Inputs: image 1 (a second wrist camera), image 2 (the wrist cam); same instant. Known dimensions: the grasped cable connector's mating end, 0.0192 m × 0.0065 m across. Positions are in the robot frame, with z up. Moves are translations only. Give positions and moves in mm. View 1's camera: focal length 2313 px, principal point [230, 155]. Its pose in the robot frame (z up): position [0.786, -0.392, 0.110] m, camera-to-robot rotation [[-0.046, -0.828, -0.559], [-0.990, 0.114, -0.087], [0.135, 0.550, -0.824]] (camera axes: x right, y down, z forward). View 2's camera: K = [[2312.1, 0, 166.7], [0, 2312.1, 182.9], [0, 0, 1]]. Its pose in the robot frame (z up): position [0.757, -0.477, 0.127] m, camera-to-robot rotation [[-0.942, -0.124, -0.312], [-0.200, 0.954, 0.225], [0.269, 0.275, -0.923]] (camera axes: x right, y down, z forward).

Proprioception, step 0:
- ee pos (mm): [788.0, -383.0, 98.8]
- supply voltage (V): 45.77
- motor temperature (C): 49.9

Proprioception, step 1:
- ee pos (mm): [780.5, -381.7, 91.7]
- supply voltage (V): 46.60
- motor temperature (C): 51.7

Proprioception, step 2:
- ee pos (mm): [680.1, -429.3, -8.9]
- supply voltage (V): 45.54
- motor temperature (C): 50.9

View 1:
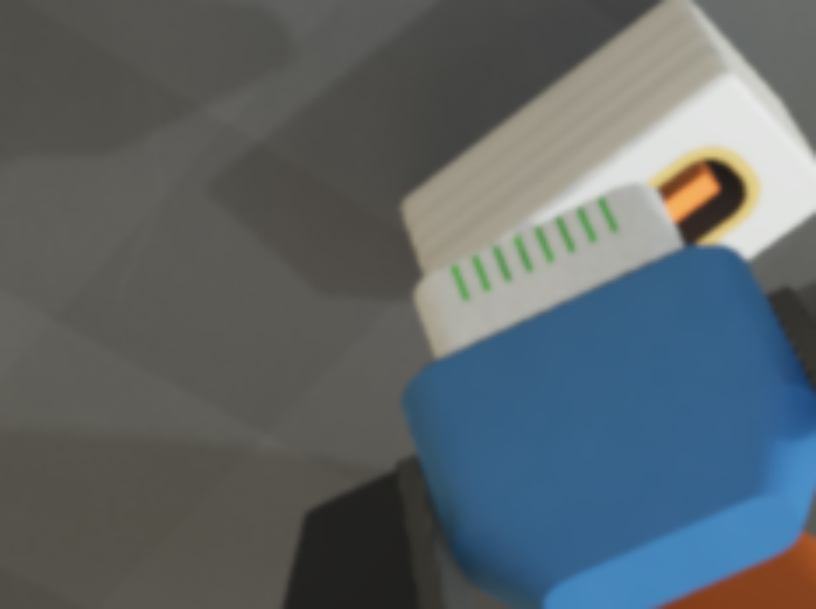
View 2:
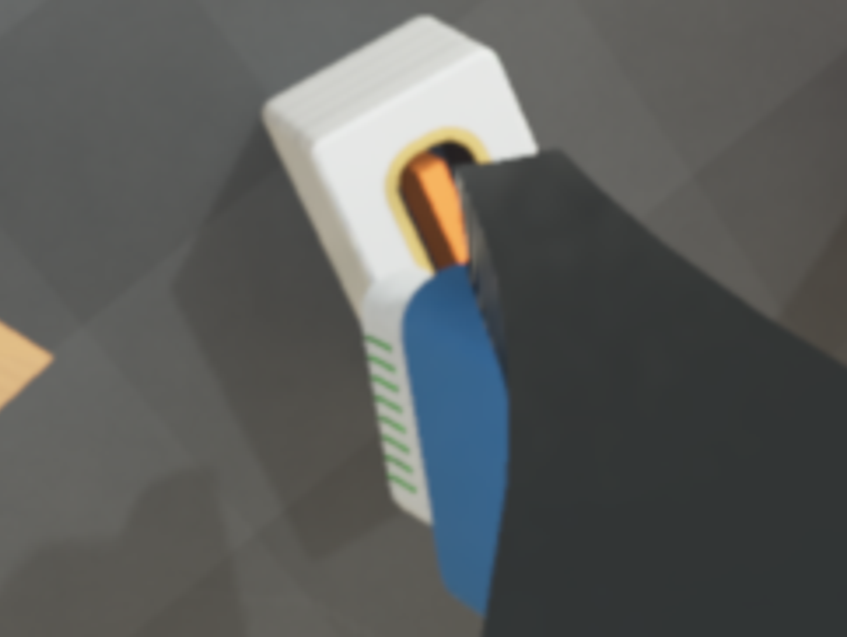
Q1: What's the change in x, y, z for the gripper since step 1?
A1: [-100.4, -47.6, -100.6]
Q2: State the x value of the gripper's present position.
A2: 680.1 mm
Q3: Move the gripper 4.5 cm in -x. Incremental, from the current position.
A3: [-45.0, 0.0, 0.0]
